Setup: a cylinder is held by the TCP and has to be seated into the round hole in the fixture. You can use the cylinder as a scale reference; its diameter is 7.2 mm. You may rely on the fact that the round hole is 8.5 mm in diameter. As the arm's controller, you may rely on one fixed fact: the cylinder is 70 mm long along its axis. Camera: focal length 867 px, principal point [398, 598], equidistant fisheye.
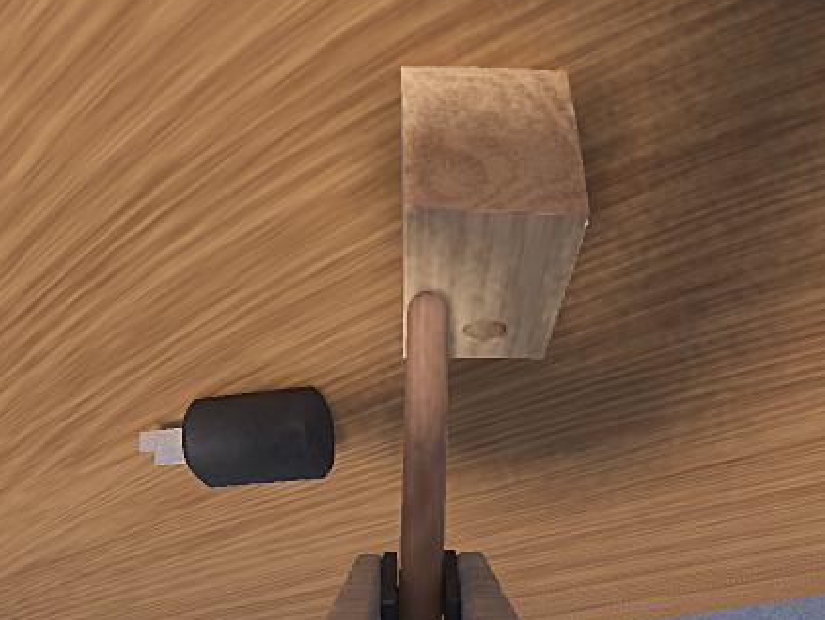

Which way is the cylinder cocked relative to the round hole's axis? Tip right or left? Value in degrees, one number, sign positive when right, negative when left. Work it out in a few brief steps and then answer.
Tip at [428, 293]
50 mm back along its center line: [421, 578]
If it were straight, that would be at [435, 571]
The difference has a component of 16.8 px left
At about 6.28 px/mm, that's 16.8 / 6.28 = 2.7 mm
Its rear end leans asin(2.7 / 50) = 3° that way, so its tip points right
Final answer: 3

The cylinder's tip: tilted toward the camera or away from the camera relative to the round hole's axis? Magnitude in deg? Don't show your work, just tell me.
Toward, 8°

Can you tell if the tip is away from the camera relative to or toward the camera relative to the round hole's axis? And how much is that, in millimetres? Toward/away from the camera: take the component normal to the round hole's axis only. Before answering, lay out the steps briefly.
Tip at [428, 293], round hole at [485, 331]
Gap along the axis ≈ 3.0 mm
Pushed straight in, it lands at [427, 279]
Its miss has a component of 54.2 px toward the camera
Scale that way ≈ 2.74 px/mm
Offset = 54.2 / 2.74 = 19.8 mm
Final answer: Toward, 19.8 mm
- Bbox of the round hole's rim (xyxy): [463, 320, 506, 341]
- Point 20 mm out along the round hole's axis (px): [490, 424]
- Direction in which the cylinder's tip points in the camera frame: [0.03, -1.00, 0.08]
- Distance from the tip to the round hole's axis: 22.2 mm
